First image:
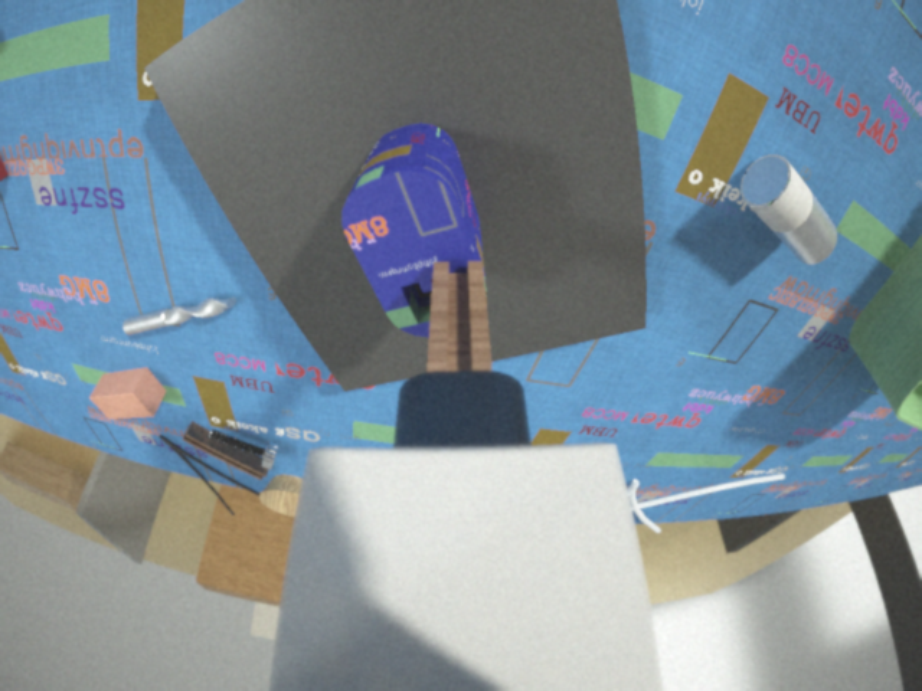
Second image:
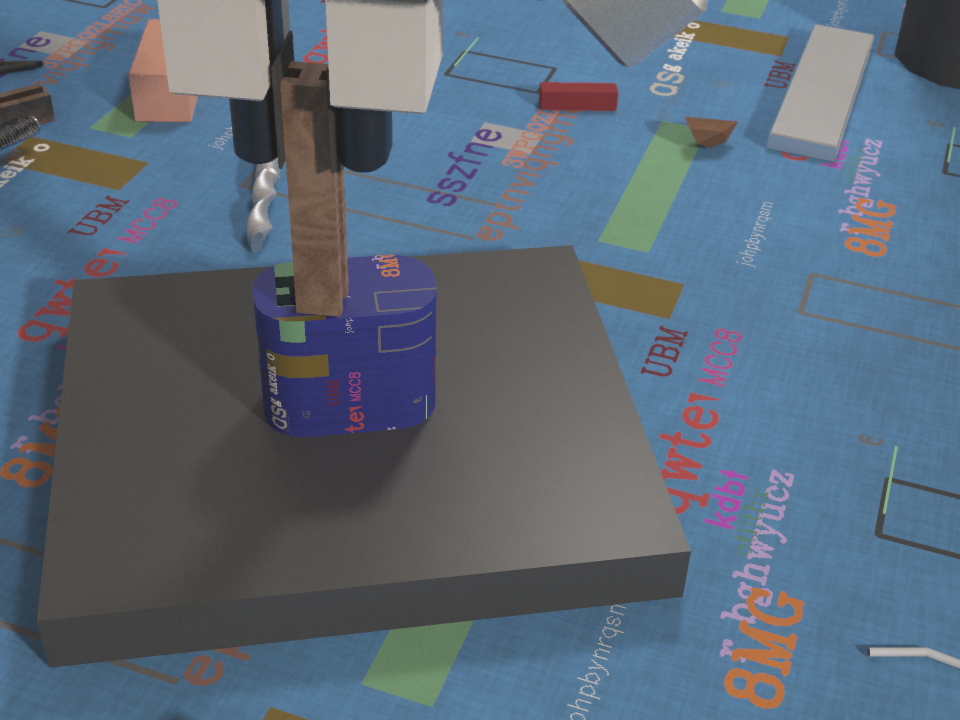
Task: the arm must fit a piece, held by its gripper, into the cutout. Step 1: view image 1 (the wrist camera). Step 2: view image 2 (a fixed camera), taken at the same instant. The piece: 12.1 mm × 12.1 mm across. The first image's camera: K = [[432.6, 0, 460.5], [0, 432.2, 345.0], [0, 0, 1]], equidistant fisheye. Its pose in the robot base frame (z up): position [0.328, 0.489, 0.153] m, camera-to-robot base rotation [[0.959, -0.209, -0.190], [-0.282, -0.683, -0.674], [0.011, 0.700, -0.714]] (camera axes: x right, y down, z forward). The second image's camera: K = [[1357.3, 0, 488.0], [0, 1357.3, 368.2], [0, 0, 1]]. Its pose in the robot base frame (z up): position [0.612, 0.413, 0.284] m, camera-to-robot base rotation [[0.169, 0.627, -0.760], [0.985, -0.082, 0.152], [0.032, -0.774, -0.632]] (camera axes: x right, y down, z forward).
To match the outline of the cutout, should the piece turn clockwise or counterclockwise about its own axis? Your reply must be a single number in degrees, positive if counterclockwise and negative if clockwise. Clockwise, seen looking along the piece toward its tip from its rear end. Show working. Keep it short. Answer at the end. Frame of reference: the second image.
Across its tip, its midline runs from [301, 299] to [344, 303]
Matched to the cutout, that would run from [300, 303] to [345, 299]
So it's rolled about 16° clockwise
Answer: 16
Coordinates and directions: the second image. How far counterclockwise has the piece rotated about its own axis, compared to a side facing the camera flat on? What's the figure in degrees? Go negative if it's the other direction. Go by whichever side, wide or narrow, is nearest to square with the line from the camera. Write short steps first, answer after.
Across its tip, its midline runs from [301, 299] to [344, 303]
Square to the camera, that would run from [300, 302] to [345, 300]
So it's rolled about 13° clockwise
Answer: -13
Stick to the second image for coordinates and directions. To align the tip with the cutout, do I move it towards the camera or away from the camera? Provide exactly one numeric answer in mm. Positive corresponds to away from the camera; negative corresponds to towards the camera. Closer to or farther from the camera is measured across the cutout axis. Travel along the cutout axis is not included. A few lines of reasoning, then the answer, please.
The second image: tip at [322, 301], cutout at [301, 289]
The first image: tip at [458, 281], cutout at [432, 300]
Let g be the gap along the axis, d the offset away from the second image's camera, and s the offset to the right in the second image
s ≈ 5.8 mm
In the second image it looks -3.6 mm out along the axis: 0.81 g + 0.58 d - 0.01 s = -3.6
In the first image it looks 6.3 mm across the axis (right is positive): -0.94 d - 0.34 s = 6.3
Solving: g = 1.9 mm, d = -8.8 mm
Answer: 8.8
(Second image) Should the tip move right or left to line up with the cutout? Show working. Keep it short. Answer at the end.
Tip at [322, 301], cutout at [301, 289]
Gap along the axis ≈ 2.0 mm
Pushed straight in, it lands at [323, 307]
Its miss has a component of 21.1 px right
Scale that way ≈ 3.64 px/mm
Offset = 21.1 / 3.64 = 5.8 mm
Answer: left
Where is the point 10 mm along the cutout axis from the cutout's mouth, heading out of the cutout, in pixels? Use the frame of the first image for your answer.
[431, 324]
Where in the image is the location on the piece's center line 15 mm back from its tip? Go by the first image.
[459, 319]
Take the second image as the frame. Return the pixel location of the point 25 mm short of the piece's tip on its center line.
[318, 224]
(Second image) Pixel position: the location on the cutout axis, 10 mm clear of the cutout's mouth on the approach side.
[299, 260]
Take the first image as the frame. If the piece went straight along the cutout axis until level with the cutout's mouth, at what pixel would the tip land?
[458, 276]
